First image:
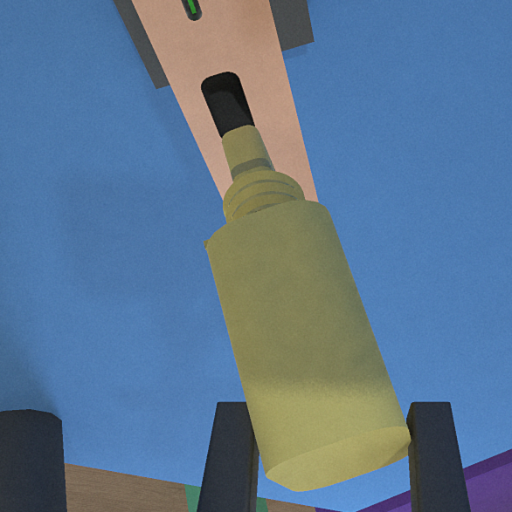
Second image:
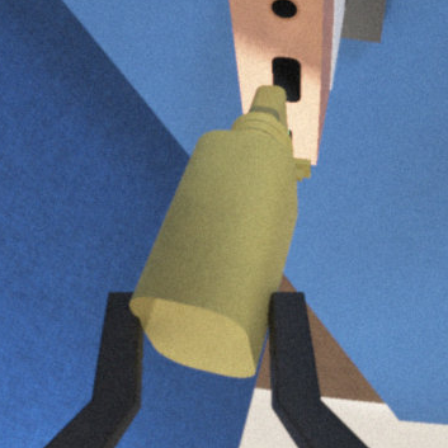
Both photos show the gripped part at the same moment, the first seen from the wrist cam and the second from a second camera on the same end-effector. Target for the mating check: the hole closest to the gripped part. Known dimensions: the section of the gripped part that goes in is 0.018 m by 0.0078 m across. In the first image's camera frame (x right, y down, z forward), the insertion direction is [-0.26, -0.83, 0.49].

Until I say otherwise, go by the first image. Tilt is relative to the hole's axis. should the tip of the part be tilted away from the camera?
yes
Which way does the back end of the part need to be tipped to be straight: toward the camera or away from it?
The back end needs to be tipped toward the camera.
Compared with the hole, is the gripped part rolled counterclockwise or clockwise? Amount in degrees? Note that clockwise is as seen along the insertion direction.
counterclockwise, 3°
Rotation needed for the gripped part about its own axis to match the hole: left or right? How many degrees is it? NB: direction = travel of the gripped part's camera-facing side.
right, 3°
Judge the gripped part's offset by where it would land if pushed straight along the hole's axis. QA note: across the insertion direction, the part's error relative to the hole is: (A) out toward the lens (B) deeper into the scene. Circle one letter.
B
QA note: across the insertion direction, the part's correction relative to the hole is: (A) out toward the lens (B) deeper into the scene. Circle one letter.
A
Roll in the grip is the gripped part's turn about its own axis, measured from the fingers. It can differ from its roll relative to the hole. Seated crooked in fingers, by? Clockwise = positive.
-9°
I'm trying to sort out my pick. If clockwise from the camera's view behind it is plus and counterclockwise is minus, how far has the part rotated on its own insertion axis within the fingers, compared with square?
-9°
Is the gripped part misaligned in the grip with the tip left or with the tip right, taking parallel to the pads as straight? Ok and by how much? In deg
left, 17°
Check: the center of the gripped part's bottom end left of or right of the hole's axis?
right
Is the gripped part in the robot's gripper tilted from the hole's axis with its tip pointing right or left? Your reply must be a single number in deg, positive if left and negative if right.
2
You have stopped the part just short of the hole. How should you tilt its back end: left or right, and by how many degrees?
Left, 2°
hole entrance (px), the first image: (229, 108)
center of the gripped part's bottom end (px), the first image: (248, 154)
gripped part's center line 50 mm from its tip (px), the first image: (316, 370)
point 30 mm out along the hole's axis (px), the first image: (257, 212)
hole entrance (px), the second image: (286, 80)
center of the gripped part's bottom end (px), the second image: (273, 109)
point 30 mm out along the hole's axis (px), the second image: (265, 165)
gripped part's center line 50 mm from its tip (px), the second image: (220, 270)
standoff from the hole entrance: 12.9 mm
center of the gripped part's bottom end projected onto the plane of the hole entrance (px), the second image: (282, 75)
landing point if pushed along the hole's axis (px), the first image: (237, 112)
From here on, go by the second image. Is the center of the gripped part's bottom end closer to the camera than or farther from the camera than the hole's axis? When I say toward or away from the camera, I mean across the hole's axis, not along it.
closer
